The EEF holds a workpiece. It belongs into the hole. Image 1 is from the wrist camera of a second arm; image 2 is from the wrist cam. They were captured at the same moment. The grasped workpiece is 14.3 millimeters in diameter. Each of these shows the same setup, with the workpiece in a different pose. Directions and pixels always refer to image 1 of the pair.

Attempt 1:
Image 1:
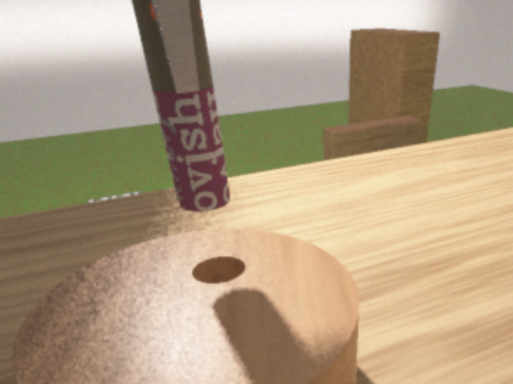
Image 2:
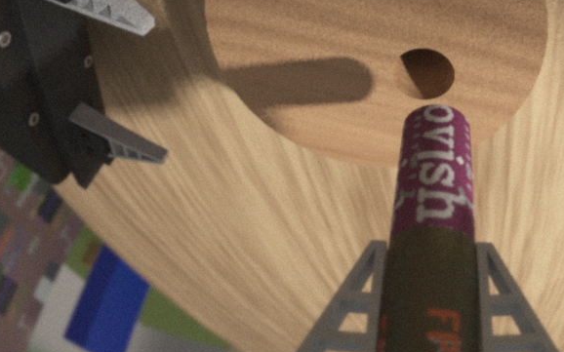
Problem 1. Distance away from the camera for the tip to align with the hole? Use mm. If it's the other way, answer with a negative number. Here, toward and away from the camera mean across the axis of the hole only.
-3.9

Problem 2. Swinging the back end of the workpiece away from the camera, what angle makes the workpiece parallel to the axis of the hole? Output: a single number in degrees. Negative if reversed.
0

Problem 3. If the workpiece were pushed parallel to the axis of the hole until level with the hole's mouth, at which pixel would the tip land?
(216, 263)

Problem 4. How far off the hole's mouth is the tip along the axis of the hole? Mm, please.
19.5 mm

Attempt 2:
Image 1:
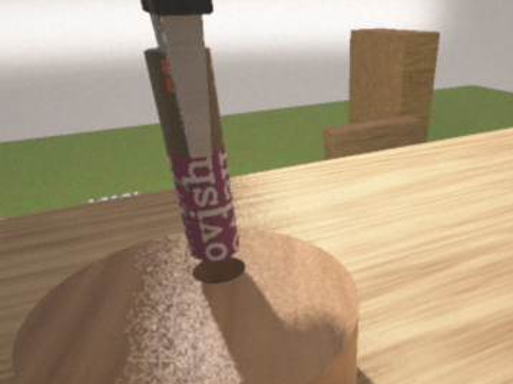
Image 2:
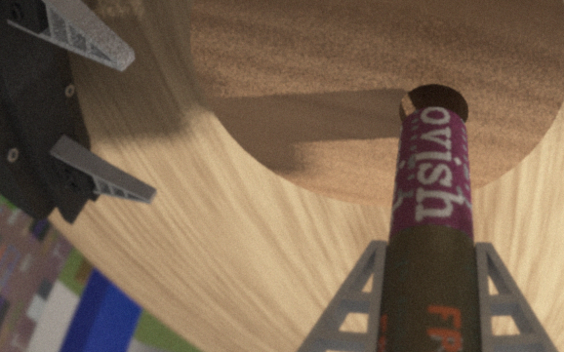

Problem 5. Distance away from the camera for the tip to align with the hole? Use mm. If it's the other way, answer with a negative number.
0.0

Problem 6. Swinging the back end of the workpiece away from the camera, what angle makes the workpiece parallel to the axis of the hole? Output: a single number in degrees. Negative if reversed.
0

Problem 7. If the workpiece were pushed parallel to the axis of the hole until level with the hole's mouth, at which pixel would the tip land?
(218, 269)

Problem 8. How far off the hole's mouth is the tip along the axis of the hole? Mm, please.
6.6 mm
